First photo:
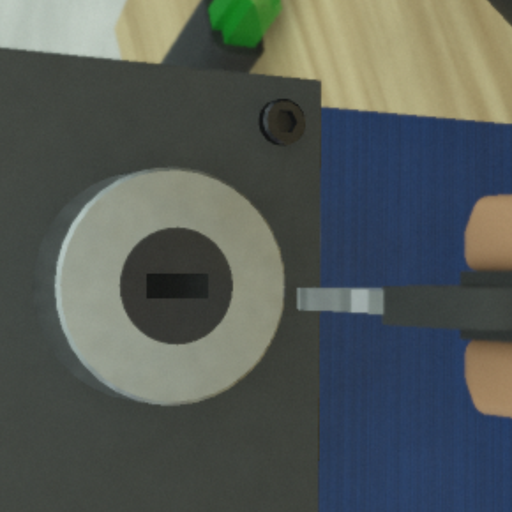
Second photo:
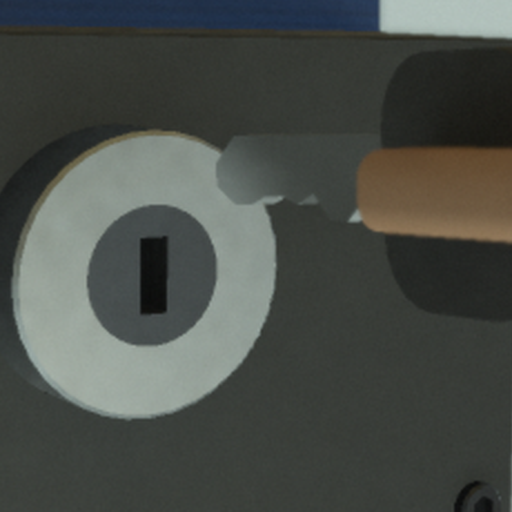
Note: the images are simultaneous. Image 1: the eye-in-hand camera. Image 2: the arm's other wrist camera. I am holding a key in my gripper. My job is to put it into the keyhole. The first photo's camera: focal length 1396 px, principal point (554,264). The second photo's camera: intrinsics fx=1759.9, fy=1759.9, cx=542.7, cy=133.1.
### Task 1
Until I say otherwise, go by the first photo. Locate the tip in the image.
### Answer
(305,298)

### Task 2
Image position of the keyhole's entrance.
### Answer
(177,285)

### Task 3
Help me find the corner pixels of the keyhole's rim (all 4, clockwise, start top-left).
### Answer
(146,273), (208,273), (207,298), (146,298)

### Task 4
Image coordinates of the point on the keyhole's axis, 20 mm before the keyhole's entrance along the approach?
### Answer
(258,285)

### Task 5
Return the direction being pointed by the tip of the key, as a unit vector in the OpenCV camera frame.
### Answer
[-0.65, 0.00, 0.76]

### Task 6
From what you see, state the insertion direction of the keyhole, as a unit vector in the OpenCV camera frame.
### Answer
[-0.60, 0.02, 0.80]

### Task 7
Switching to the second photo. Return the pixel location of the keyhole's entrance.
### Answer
(153,275)

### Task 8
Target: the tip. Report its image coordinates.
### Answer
(228,173)

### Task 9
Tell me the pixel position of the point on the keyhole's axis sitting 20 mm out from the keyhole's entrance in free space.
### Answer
(274,309)

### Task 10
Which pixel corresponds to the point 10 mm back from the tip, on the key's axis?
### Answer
(294,176)

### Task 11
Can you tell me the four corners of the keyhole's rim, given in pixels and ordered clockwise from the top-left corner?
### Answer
(140,237), (167,236), (166,312), (139,315)

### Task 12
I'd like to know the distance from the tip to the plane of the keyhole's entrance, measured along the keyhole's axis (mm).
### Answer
10

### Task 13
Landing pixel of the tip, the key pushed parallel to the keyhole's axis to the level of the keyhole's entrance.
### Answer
(168,163)

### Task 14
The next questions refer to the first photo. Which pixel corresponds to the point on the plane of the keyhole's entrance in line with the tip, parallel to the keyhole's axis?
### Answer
(262,297)

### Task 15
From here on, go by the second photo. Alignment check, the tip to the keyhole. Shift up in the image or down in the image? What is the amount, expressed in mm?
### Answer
10 mm down

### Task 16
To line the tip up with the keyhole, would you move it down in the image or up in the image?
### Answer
down

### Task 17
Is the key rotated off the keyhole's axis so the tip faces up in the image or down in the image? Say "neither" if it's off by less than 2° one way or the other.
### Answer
down

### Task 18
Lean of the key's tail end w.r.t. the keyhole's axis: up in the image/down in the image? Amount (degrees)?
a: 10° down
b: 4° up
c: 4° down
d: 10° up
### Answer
b

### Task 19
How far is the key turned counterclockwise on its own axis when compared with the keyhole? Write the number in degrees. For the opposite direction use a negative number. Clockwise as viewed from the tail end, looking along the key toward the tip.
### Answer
1

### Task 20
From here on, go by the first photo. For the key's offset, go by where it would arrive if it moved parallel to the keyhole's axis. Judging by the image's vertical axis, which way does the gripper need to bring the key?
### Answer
Up

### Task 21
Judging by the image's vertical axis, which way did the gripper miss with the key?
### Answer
Down
